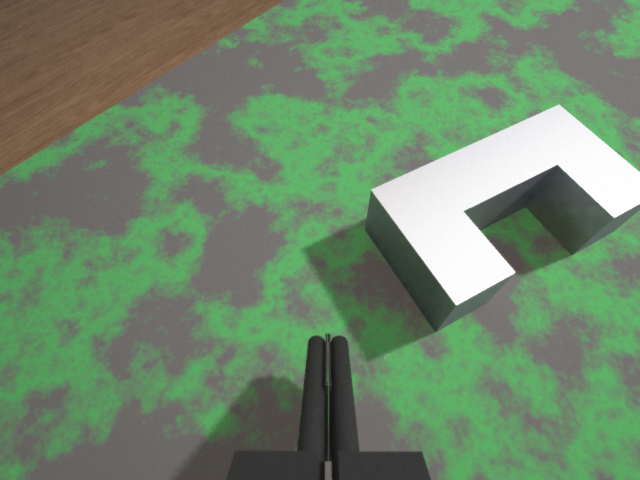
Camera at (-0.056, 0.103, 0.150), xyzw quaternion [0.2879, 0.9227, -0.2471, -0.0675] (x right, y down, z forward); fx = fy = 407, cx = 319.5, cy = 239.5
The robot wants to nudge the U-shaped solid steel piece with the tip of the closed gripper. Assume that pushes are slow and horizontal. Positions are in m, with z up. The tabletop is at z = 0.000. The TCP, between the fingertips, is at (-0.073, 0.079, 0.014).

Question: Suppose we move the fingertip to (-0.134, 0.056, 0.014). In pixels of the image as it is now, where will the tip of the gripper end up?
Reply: (423, 225)

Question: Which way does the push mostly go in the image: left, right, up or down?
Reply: up

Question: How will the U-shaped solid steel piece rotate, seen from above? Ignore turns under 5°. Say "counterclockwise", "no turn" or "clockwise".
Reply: clockwise

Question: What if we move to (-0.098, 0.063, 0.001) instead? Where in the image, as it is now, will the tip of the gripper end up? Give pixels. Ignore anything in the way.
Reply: (358, 302)

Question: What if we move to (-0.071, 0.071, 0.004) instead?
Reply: (311, 358)
